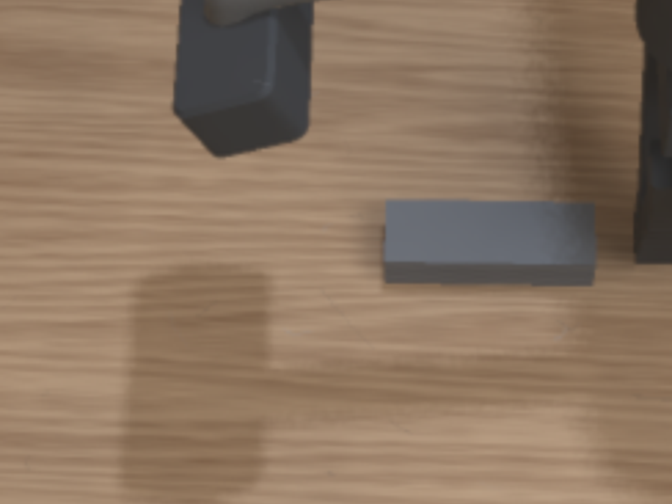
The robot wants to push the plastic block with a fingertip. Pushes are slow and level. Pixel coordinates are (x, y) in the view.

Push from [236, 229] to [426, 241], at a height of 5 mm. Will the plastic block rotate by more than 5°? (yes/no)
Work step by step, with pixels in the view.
In the view, it goes mostly right.
The center of mass is at [489, 242].
The push's line passes through the center of mass.
Pushing right, through the center of mass, slides it with almost no turn.
Answer: no
